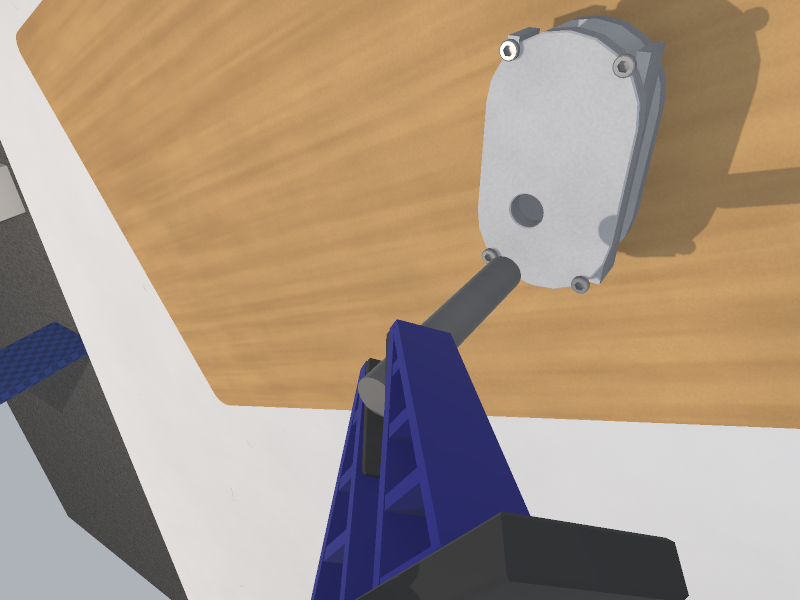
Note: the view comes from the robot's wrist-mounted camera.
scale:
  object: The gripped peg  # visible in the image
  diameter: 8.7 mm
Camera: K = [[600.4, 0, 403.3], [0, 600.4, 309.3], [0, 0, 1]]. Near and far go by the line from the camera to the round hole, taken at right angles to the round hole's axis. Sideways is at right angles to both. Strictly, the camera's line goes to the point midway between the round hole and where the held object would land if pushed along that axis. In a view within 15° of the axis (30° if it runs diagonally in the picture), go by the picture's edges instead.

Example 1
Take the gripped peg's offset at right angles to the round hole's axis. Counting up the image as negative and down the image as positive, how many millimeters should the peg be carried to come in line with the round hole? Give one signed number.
-8 mm
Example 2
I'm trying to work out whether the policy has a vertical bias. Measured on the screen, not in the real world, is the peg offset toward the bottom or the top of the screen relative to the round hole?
Bottom
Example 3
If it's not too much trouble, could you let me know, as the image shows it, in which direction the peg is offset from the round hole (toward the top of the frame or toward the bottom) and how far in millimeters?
Toward the bottom of the frame, 8 mm
